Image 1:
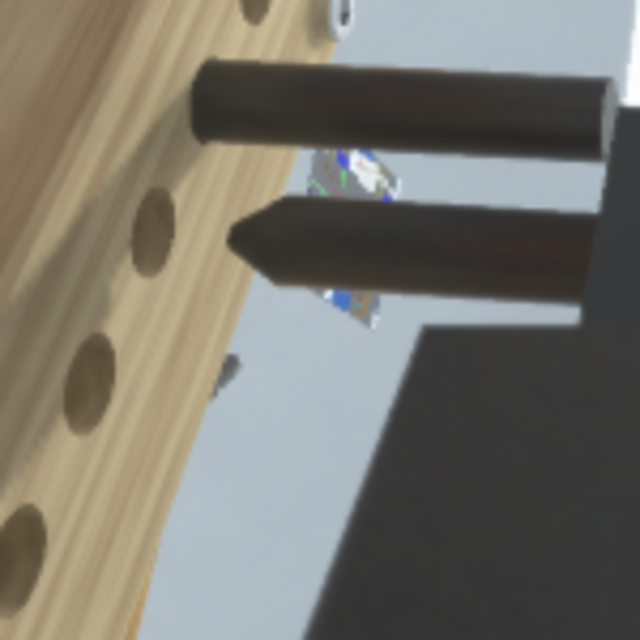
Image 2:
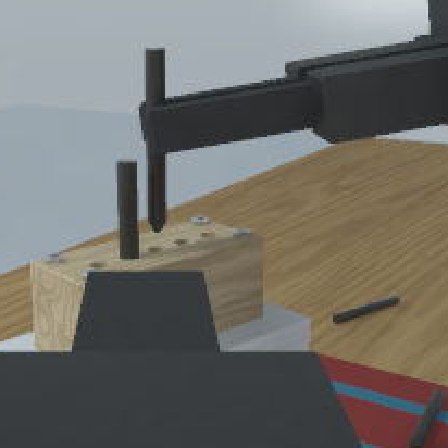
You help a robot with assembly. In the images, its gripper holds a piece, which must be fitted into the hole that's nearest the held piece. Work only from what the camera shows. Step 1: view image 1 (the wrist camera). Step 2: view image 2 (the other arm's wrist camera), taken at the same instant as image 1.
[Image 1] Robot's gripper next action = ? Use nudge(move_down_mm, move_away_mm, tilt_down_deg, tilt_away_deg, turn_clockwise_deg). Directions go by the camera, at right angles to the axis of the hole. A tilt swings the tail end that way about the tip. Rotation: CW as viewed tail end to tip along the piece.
nudge(0.0, 0.1, 0, 0, 0)
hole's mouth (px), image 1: (154, 232)
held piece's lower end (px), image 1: (232, 236)
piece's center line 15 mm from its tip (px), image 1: (434, 249)
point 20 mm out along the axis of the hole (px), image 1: (420, 248)
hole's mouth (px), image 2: (157, 249)
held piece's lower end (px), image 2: (157, 231)
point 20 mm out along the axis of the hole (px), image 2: (156, 191)
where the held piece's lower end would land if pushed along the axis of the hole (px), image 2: (157, 249)
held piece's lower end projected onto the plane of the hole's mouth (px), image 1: (153, 232)

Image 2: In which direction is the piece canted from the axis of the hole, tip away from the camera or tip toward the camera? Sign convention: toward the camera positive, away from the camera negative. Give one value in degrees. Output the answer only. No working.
0

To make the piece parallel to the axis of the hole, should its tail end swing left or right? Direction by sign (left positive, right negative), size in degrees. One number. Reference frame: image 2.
0
